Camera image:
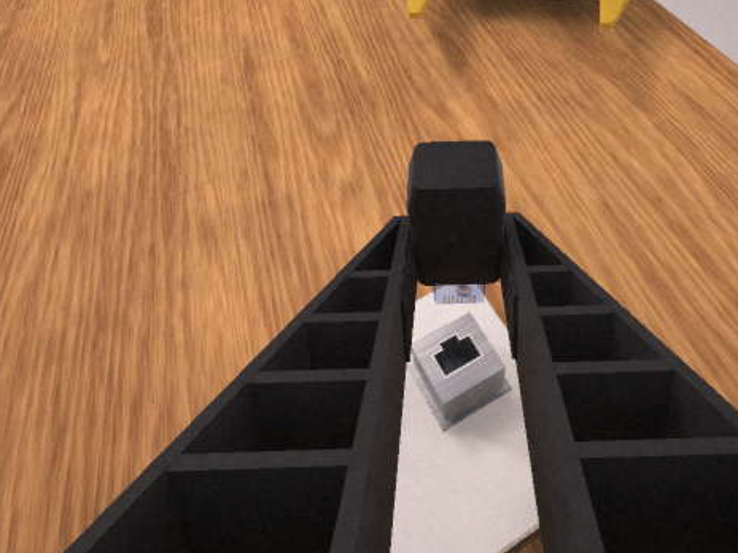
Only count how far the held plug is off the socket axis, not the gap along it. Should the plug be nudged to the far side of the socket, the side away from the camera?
Yes

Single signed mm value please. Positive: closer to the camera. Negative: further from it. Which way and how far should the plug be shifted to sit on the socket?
-1.0

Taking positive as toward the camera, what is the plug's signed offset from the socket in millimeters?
+1.0 mm

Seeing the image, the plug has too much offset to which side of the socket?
The right

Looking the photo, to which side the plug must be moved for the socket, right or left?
Left

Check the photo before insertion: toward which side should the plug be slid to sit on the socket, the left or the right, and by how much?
The left, 1.2 mm

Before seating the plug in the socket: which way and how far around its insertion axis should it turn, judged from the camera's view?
counterclockwise 29°

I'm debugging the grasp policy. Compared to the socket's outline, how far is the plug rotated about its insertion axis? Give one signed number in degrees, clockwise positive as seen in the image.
29°
